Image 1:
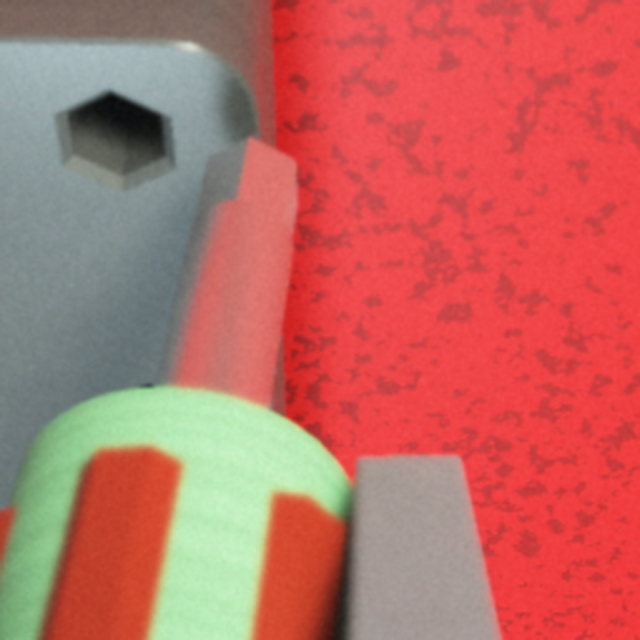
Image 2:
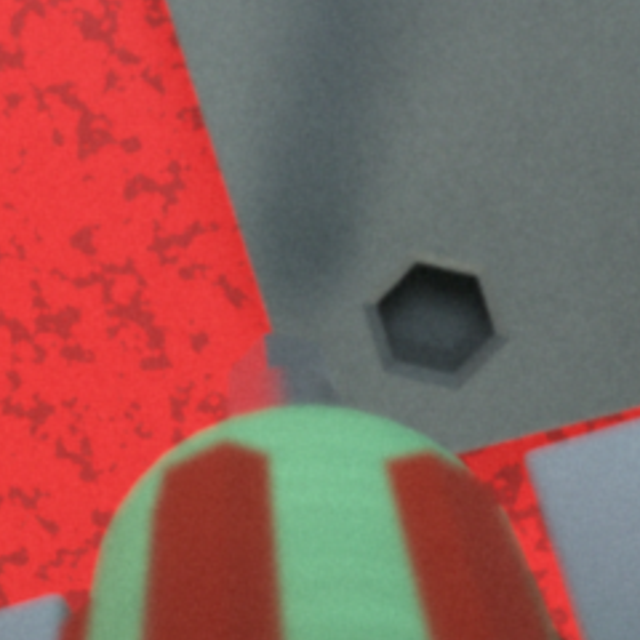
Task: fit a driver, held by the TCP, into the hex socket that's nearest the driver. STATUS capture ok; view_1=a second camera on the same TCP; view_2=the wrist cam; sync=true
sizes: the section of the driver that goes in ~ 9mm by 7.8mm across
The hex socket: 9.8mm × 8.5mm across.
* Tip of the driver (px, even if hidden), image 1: [254, 176]
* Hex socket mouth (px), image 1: [116, 142]
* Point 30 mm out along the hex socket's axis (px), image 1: [84, 388]
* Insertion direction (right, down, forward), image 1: [-0.02, -0.81, 0.59]
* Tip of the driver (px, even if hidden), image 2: [282, 381]
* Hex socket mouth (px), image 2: [435, 320]
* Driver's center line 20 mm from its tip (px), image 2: [293, 471]
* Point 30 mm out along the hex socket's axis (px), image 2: [443, 410]
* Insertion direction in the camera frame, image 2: [0.21, -0.09, 0.97]
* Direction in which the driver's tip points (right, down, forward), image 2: [0.12, -0.17, 0.98]
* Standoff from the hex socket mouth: 5 mm
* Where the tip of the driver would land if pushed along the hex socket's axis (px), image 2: [286, 368]
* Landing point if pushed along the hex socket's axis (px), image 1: [256, 140]

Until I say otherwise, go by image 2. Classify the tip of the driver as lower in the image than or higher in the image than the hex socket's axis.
Lower

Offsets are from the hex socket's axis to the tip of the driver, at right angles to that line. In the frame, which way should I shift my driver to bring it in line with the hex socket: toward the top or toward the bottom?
top

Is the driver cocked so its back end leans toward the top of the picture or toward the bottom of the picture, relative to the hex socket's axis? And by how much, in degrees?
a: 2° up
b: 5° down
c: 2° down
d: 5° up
b

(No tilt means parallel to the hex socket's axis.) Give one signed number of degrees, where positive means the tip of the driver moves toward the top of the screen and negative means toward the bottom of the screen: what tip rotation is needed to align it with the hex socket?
-5

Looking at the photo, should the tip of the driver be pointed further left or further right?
It should be pointed further right.

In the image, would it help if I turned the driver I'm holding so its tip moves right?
Yes

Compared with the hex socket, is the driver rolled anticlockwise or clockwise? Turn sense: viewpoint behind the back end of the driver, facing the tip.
Anticlockwise

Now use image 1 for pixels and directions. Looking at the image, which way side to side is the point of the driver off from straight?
Right

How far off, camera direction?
2 mm too close to the camera.

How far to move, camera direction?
2 mm away from the camera.
